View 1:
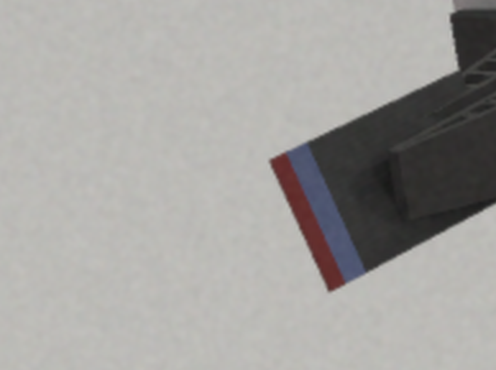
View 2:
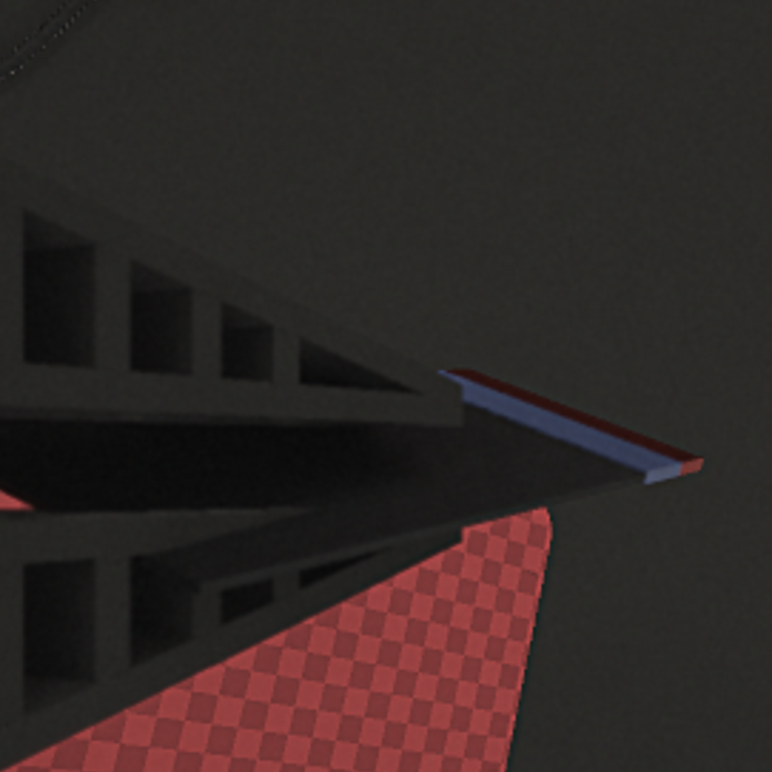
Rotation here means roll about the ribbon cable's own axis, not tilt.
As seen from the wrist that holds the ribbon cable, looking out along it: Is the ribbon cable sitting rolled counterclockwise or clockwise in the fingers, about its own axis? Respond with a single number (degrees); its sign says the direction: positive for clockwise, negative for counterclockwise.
19

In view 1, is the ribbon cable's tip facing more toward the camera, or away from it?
toward

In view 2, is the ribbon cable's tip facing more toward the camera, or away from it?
away
